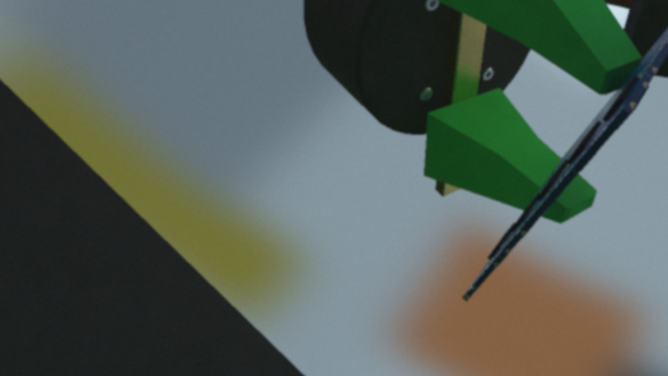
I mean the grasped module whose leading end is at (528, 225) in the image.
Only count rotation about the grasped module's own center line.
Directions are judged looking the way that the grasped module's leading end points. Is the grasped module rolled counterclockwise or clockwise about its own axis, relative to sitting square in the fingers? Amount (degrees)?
19° counterclockwise

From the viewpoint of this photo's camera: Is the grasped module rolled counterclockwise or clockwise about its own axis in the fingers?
Clockwise

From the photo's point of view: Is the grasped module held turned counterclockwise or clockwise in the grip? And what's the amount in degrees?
19° clockwise
